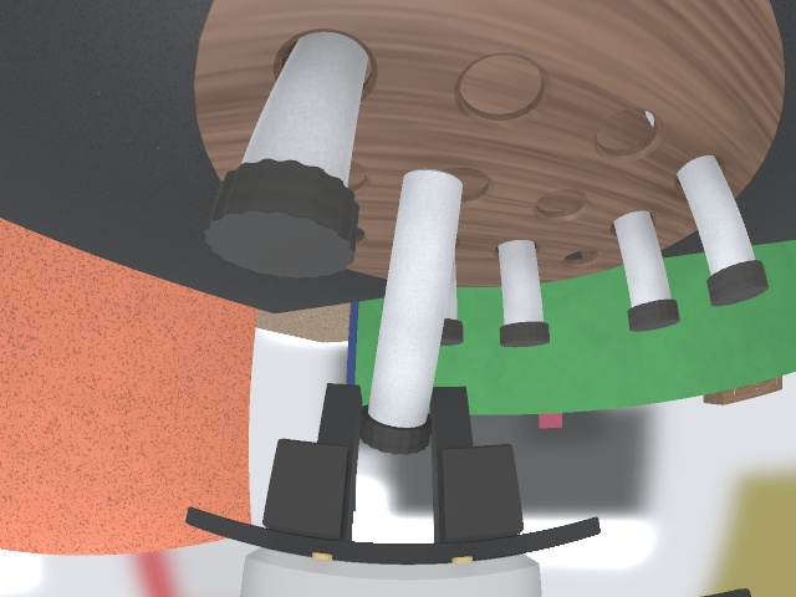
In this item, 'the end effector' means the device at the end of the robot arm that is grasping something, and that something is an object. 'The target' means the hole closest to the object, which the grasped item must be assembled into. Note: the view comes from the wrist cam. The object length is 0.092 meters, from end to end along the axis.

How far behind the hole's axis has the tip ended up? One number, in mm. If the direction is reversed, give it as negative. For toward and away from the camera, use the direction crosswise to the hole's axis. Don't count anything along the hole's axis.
-11.0
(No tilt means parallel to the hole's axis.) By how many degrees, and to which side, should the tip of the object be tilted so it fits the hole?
10° to the left
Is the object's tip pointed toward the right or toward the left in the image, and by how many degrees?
Toward the right, 10°
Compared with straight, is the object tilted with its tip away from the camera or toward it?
It's tilted with its tip toward the camera.
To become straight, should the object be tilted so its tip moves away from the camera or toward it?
It should be tilted so its tip moves away from the camera.
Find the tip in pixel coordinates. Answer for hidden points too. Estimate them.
(433, 179)
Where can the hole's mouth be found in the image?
(459, 189)
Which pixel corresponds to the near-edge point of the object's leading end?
(430, 168)
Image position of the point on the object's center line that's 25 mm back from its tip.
(423, 248)
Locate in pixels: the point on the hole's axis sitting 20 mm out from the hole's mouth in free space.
(463, 235)
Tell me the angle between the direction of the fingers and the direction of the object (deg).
49
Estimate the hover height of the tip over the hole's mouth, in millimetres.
3.2
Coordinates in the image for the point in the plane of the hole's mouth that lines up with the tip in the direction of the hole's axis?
(433, 172)
